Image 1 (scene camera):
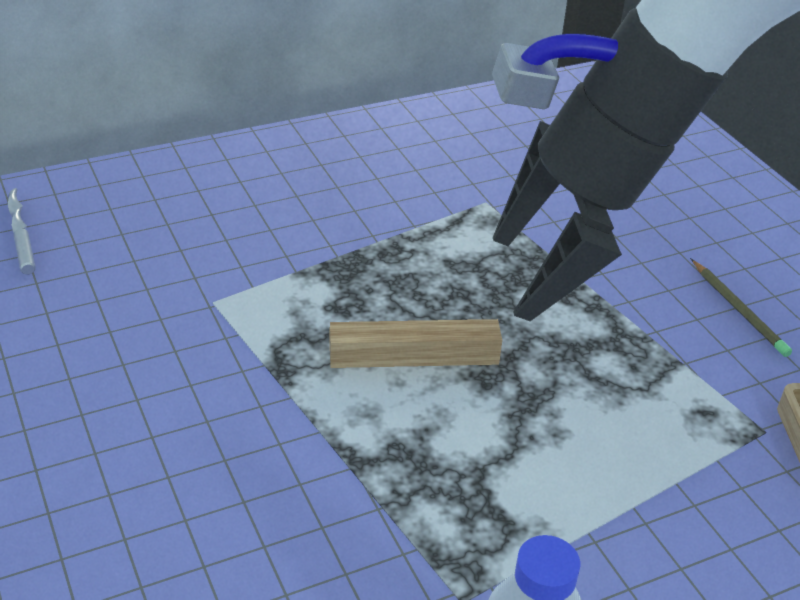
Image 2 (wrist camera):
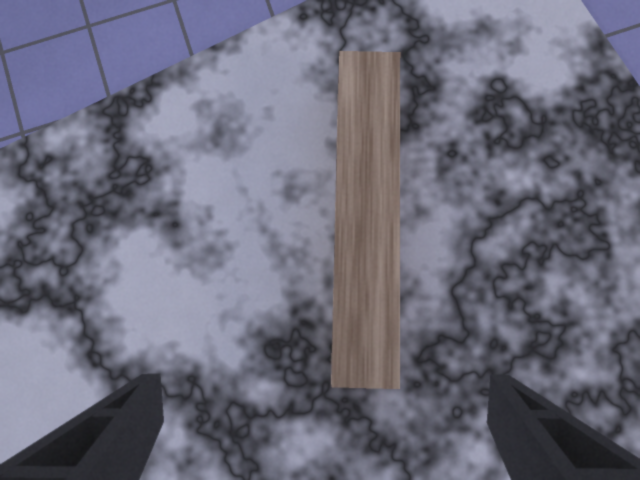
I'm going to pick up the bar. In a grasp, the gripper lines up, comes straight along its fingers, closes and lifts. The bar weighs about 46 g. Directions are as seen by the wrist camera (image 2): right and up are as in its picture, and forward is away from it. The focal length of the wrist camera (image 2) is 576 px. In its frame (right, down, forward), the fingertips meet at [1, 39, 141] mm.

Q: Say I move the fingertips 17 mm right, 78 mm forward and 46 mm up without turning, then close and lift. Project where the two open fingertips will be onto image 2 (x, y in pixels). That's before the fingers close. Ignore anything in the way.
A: [261, 220] and [472, 220]

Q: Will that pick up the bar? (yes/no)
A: yes

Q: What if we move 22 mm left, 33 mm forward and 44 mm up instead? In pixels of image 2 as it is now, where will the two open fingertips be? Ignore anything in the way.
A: [119, 223] and [384, 223]

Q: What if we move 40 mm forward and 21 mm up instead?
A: [196, 296] and [451, 296]
